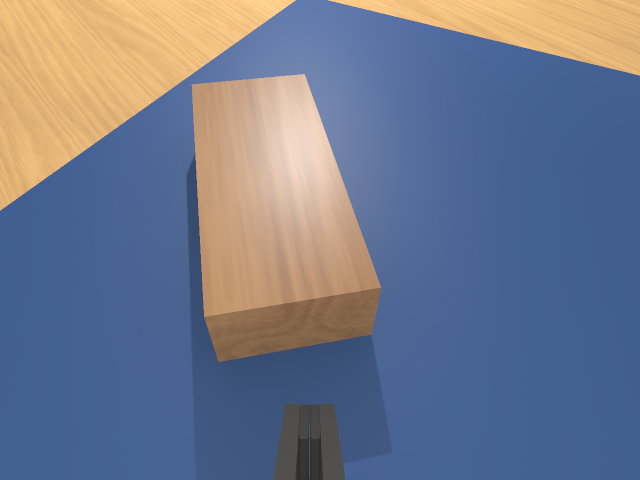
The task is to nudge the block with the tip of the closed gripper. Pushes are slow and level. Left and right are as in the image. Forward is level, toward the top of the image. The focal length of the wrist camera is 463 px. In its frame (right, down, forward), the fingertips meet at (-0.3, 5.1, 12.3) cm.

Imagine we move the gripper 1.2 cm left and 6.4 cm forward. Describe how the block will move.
It slides along with almost no turn.
